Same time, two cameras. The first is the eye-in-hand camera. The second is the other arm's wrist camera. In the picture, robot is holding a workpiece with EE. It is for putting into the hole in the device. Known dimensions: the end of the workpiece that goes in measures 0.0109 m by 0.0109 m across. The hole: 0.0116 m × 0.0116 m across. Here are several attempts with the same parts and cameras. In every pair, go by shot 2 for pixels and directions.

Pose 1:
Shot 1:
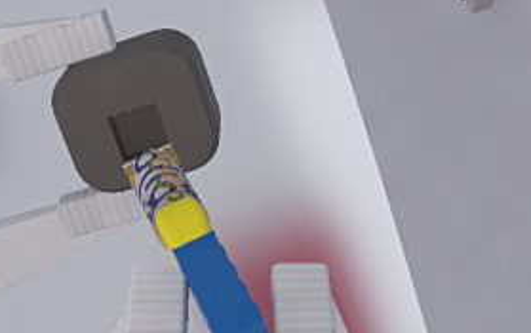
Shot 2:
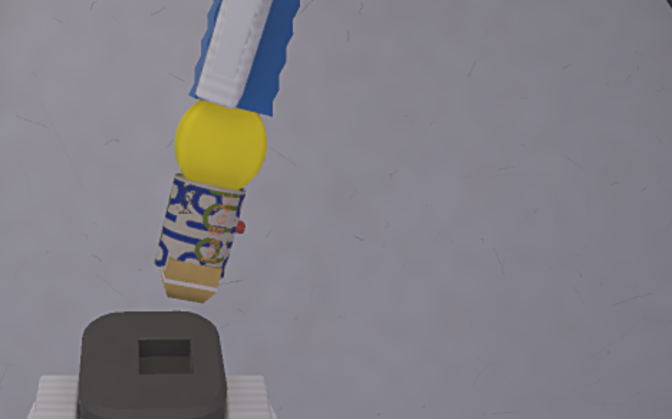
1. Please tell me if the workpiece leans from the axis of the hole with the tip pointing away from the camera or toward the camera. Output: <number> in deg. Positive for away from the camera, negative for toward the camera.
-17
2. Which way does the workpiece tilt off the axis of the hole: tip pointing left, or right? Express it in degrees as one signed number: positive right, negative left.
-12
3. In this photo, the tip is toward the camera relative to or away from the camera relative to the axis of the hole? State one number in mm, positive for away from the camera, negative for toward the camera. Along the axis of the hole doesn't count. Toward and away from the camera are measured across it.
3
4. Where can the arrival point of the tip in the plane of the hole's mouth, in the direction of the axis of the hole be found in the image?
[181, 345]

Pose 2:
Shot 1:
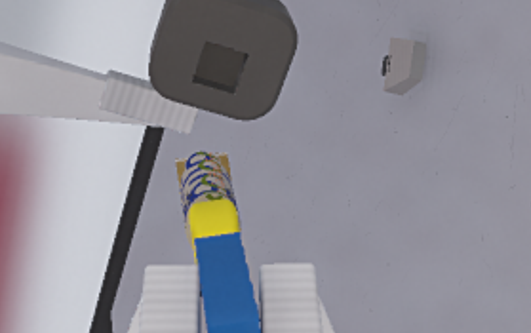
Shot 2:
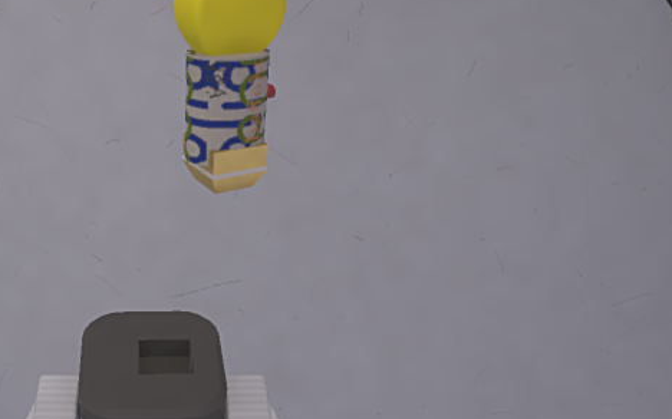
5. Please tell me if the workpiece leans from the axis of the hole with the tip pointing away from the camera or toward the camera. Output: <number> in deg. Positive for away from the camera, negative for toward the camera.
-3
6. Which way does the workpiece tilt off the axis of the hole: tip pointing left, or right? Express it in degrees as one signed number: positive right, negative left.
0
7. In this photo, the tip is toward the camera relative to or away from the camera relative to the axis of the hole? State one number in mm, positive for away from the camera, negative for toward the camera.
-2
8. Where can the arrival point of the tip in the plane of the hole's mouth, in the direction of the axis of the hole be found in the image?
[210, 363]

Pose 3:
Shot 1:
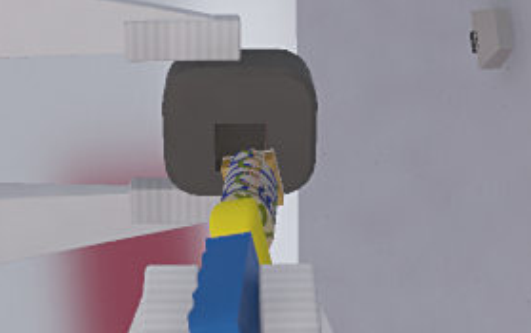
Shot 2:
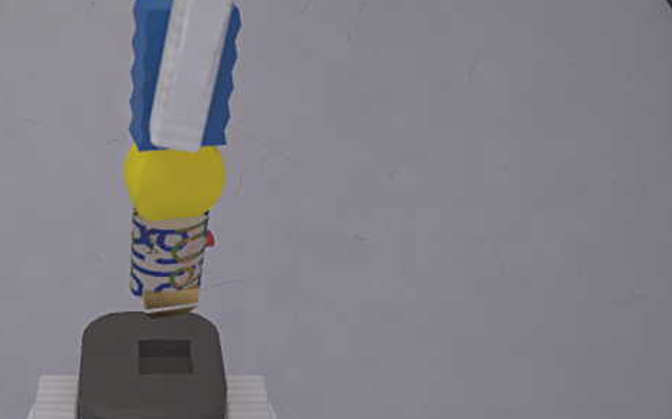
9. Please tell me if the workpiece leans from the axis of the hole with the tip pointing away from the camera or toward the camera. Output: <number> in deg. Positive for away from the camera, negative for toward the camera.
6
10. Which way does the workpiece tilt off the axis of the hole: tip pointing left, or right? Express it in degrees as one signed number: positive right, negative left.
-3
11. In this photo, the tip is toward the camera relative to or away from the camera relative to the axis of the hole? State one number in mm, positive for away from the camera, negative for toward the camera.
3
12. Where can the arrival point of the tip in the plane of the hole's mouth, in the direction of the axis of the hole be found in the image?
[163, 346]

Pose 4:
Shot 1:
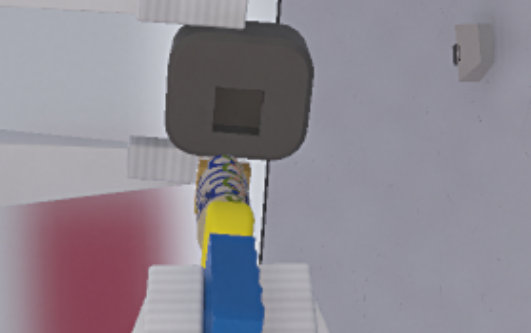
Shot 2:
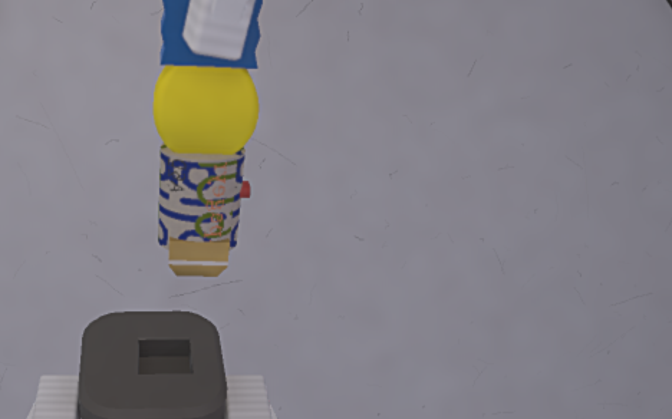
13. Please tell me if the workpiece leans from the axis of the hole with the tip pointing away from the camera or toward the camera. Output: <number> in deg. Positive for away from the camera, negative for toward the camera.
-2
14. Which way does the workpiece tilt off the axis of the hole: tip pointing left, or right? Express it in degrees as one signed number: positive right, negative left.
-1
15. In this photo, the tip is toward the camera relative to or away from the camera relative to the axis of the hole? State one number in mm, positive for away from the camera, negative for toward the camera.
-3
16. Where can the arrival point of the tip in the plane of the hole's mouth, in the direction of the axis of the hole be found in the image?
[190, 366]

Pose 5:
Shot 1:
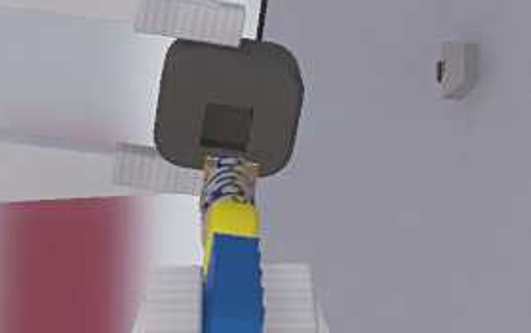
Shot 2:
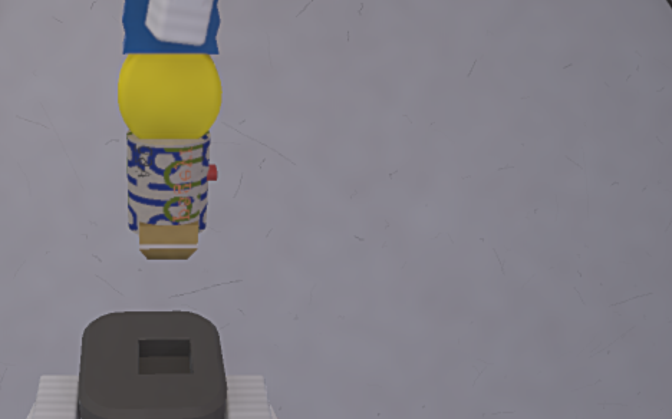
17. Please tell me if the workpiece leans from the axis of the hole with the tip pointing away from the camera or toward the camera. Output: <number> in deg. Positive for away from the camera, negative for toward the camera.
0
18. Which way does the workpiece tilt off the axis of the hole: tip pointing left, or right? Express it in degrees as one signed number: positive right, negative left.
0
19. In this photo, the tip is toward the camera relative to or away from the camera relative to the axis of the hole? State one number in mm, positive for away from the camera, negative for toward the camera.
0
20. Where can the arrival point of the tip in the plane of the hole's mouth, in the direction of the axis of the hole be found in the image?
[165, 354]
